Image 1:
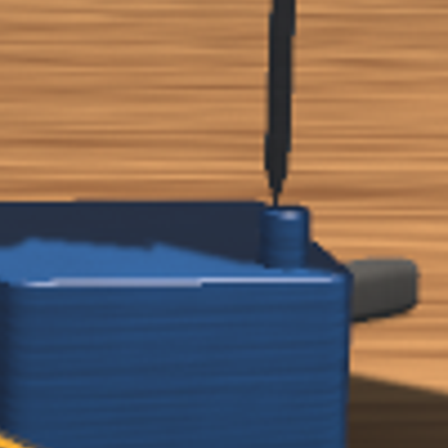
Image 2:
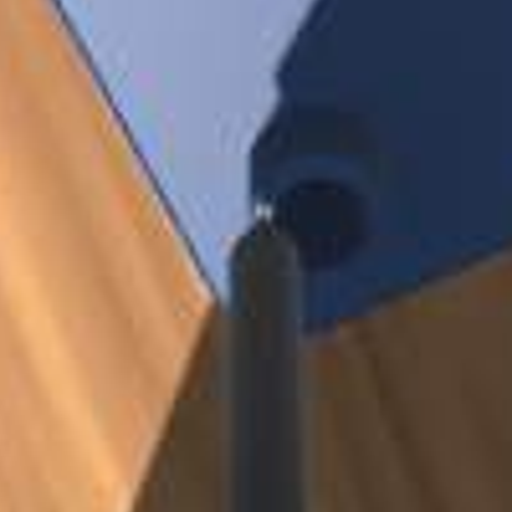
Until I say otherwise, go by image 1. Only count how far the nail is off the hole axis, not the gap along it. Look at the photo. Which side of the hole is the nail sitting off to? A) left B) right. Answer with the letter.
A

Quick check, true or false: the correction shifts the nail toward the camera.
False
